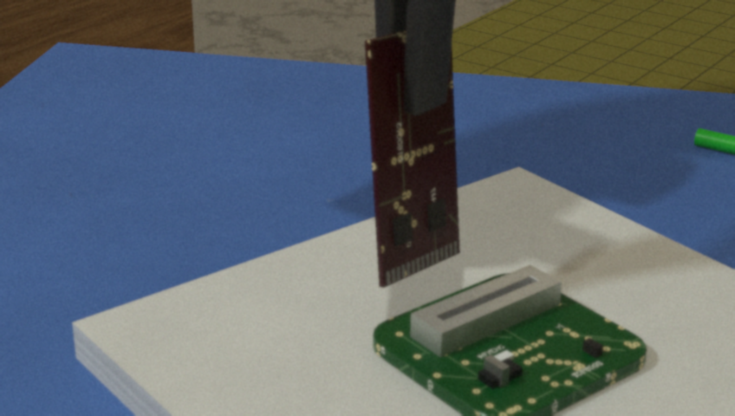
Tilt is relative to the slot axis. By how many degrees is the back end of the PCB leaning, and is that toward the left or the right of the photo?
5°, toward the left.
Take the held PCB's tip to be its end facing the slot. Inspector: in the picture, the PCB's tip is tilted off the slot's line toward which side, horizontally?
Right
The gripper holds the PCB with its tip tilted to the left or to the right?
The tip is tilted to the right.
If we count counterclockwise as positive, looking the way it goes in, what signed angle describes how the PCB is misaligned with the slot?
11°
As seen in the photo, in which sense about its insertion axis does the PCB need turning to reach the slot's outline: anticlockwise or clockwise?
clockwise
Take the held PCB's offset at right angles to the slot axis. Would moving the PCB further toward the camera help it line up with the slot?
Yes
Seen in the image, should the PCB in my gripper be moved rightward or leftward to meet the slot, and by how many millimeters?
Rightward, 18 mm
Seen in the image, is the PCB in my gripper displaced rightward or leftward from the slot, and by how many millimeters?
Leftward, 18 mm
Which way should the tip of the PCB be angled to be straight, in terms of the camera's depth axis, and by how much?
Away from the camera, 10°
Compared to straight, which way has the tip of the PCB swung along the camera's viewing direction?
Toward the camera
